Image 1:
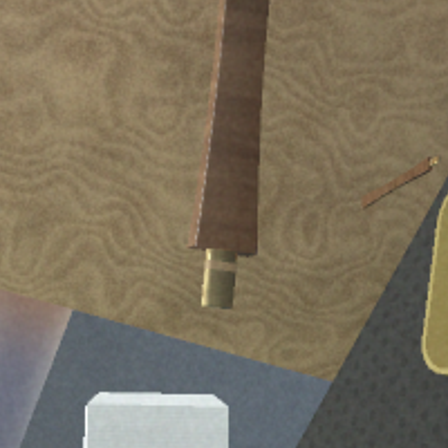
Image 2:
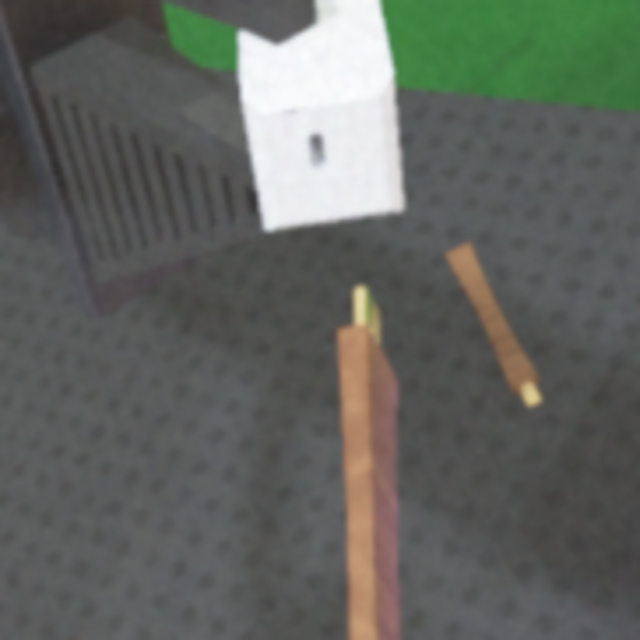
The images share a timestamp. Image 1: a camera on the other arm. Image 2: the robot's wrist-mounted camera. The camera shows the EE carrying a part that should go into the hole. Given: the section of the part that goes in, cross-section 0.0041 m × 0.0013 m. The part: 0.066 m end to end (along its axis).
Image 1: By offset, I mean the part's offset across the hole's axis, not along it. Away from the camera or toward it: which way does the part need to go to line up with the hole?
toward
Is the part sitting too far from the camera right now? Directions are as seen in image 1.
Yes
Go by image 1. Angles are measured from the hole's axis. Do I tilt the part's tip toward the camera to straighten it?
Yes.
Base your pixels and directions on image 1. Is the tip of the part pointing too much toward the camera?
No
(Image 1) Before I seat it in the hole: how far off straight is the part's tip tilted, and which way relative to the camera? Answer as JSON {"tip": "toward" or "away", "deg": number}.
{"tip": "away", "deg": 4}
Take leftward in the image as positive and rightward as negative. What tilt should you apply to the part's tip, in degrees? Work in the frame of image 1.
-5°
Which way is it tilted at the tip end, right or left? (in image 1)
left
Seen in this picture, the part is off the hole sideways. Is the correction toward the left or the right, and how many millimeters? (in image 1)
Toward the left, 9.4 mm
